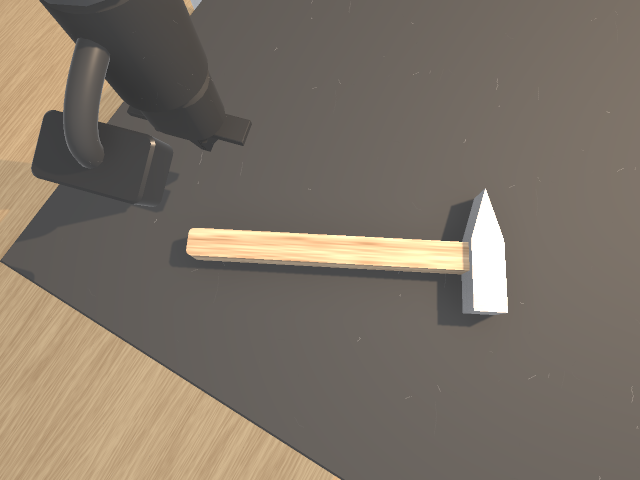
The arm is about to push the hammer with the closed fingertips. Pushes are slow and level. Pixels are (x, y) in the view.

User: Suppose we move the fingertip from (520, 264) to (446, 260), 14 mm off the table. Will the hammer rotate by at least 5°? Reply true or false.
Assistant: false
